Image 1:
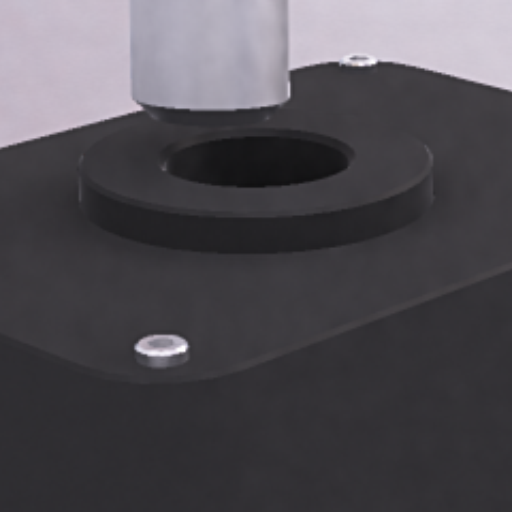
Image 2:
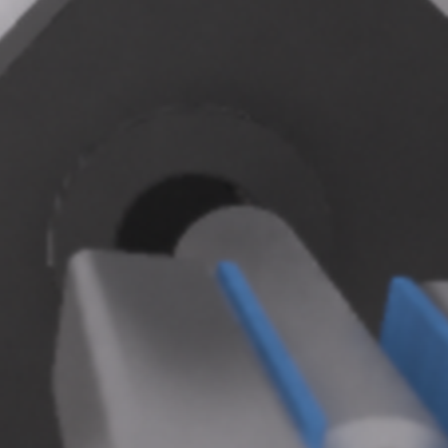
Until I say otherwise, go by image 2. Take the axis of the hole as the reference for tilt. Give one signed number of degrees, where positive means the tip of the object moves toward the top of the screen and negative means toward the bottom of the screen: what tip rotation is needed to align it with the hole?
-6
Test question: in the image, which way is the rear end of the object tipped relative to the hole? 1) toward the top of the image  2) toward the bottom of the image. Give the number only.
2
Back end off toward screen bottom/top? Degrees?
Toward screen bottom, 6°
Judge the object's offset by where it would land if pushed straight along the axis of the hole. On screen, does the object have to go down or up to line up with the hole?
Up
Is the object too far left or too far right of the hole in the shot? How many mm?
Right, 4 mm
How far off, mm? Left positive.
-4 mm
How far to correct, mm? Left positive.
4 mm
